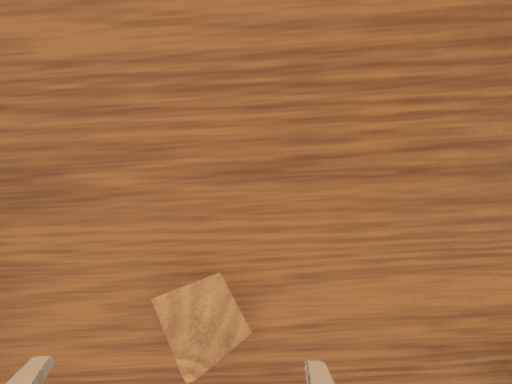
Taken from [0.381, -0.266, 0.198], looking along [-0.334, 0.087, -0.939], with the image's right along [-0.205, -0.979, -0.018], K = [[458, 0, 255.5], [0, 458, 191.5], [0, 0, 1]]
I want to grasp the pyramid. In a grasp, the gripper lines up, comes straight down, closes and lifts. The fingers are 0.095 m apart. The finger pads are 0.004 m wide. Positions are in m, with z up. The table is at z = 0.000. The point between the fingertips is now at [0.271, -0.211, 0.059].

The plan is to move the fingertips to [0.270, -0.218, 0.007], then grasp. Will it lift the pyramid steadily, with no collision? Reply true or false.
false
